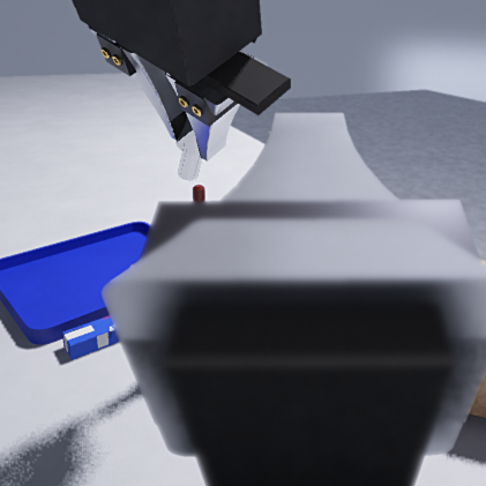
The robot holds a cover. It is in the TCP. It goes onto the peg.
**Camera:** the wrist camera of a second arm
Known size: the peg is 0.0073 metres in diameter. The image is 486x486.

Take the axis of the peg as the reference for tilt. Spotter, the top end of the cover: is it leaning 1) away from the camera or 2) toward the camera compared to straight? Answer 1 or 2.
2
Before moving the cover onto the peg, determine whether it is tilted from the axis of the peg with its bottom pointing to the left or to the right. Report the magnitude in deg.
Left, 13.6°
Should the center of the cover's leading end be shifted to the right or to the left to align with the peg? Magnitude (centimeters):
Right, 0.6 cm
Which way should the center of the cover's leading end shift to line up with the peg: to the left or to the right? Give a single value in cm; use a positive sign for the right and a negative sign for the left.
+0.6
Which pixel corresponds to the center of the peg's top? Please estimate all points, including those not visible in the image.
(198, 185)
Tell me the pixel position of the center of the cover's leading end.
(187, 175)
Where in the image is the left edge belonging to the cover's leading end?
(177, 173)
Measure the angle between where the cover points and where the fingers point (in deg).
29.5°
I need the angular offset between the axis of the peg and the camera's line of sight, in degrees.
70.5°
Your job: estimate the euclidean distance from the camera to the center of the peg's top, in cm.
29.5 cm
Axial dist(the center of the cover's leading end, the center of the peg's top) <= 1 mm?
No
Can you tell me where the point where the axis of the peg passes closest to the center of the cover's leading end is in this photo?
(198, 173)
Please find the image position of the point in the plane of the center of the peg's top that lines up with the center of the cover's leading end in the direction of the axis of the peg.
(188, 187)
